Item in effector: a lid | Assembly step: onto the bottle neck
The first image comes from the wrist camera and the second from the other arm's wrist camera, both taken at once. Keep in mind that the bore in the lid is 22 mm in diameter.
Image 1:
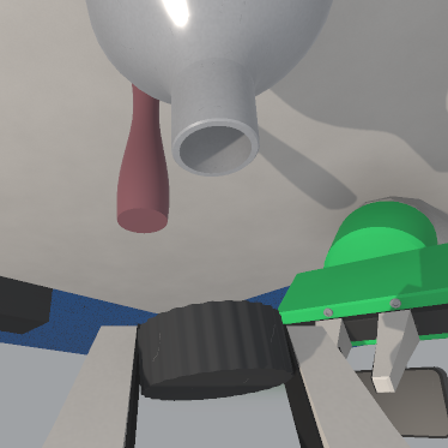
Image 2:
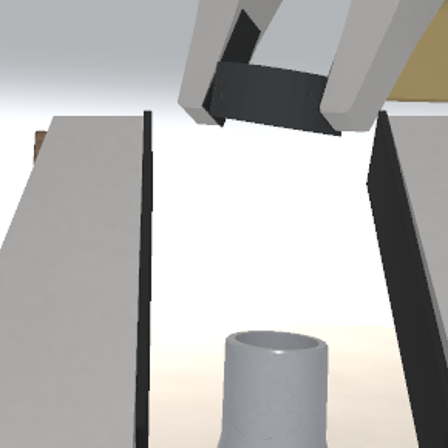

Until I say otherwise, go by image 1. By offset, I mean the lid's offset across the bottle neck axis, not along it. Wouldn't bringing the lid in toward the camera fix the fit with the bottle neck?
No
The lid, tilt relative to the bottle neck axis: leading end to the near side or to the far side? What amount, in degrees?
3° to the far side
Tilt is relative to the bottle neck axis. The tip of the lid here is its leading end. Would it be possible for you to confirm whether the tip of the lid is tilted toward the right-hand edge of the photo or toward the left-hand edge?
It is tilted toward the left-hand edge.
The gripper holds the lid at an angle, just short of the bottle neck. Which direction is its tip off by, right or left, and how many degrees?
Left, 6 degrees
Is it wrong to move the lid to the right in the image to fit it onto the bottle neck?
No
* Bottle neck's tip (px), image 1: (215, 151)
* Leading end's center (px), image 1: (208, 327)
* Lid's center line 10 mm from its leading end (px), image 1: (215, 380)
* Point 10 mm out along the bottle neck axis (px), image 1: (216, 188)
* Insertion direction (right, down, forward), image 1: [0.00, -0.93, 0.38]
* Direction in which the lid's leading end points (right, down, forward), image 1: [-0.09, -0.90, 0.43]
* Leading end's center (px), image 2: (274, 125)
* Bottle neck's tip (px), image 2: (276, 340)
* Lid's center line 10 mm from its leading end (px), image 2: (281, 77)
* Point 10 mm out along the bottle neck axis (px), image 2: (278, 288)
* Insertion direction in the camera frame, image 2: [-0.05, 0.99, -0.14]
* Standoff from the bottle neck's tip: 42 mm
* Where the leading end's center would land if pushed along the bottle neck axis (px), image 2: (267, 337)
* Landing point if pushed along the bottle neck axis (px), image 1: (202, 148)
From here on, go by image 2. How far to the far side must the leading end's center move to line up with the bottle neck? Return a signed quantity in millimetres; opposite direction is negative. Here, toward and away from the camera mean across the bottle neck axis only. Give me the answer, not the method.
-2
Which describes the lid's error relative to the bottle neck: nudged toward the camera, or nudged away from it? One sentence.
It's nudged away from the camera.
